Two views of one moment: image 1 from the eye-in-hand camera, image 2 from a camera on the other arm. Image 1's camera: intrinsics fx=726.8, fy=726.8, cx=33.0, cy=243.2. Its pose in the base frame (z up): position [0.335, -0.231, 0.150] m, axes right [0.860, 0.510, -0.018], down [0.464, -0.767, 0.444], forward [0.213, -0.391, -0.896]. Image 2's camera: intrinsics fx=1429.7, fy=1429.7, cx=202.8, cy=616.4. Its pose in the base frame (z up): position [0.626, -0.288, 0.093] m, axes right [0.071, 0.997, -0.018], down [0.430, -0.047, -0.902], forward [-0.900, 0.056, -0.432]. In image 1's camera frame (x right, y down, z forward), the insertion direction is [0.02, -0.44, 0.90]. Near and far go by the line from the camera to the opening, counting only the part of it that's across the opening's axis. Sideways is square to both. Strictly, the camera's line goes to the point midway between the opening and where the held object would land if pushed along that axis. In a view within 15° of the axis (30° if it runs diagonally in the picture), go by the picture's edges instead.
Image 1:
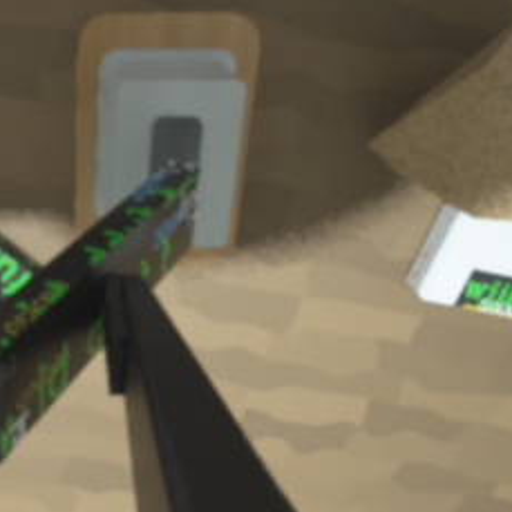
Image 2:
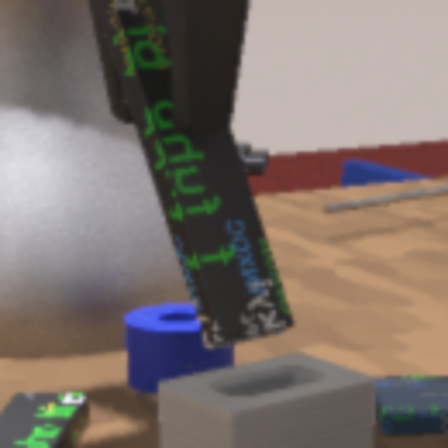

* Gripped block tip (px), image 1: [181, 203]
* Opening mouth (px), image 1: [175, 168]
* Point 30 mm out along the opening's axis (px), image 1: [206, 239]
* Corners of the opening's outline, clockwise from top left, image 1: [153, 117], [205, 117], [195, 216], [146, 216]
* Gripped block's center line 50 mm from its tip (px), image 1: [40, 342]
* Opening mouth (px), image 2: [267, 380]
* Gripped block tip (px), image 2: [251, 337]
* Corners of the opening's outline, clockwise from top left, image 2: [207, 384], [294, 365], [326, 376], [238, 396]
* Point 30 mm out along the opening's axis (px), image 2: [267, 207]
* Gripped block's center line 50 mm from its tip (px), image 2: [162, 62]
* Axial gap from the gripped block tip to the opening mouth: 8.4 mm
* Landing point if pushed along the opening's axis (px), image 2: [251, 384]
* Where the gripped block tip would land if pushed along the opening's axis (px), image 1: [174, 186]
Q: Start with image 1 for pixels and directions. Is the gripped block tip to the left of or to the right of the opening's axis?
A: Left
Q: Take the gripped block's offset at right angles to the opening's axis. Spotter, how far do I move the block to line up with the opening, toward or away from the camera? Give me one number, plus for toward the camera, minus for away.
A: +3.2 mm
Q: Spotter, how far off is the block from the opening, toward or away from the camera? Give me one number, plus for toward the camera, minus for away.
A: -3.2 mm
